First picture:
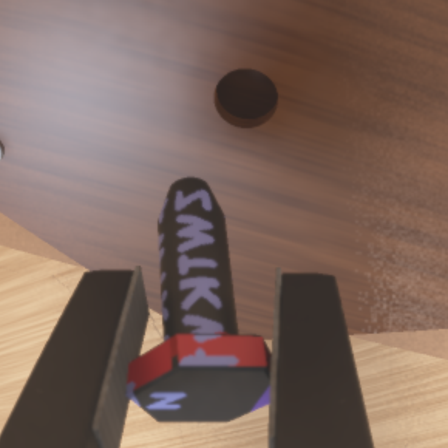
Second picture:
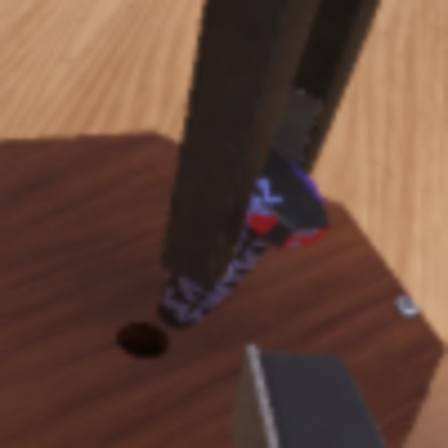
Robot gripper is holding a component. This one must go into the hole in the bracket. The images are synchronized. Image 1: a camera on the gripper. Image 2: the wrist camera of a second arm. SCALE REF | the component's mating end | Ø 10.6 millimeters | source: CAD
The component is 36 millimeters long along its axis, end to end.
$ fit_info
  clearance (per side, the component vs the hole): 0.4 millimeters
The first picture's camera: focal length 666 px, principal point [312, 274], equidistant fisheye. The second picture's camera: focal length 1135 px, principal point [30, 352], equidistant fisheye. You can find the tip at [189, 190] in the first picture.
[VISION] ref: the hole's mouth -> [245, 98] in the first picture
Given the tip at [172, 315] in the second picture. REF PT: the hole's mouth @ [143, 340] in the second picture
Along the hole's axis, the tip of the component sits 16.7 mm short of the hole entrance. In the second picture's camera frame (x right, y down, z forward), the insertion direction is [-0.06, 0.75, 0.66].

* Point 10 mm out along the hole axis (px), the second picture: [149, 302]
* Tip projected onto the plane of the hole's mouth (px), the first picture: [202, 145]
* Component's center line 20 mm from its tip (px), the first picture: [197, 297]
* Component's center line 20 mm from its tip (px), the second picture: [231, 245]
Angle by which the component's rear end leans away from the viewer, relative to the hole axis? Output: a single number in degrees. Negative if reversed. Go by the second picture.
-1
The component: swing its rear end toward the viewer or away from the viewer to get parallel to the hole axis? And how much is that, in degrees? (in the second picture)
Away, 1°
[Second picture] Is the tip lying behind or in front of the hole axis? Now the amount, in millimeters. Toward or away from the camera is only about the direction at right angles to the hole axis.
In front, 11 mm
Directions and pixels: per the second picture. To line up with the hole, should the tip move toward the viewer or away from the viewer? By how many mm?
Away, 11 mm
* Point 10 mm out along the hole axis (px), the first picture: [240, 121]
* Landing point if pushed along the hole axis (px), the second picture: [159, 381]
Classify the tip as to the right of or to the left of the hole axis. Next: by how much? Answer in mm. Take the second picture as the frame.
Right, 5 mm
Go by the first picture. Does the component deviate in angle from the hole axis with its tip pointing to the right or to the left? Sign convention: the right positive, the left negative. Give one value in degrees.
-15
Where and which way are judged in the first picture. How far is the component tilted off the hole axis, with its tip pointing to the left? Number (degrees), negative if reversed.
15
